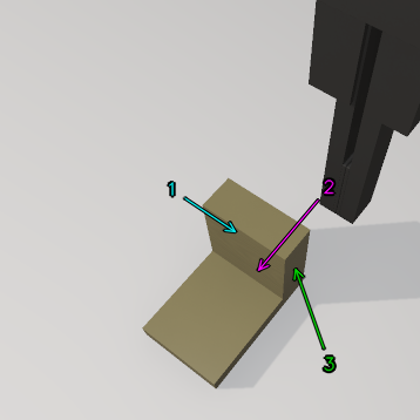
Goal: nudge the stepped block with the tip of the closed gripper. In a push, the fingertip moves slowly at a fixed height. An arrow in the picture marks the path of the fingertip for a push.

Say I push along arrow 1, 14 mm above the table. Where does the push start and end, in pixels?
From [185, 198] to [235, 231]

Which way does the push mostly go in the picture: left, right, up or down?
right

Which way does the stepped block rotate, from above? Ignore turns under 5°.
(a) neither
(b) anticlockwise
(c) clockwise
c
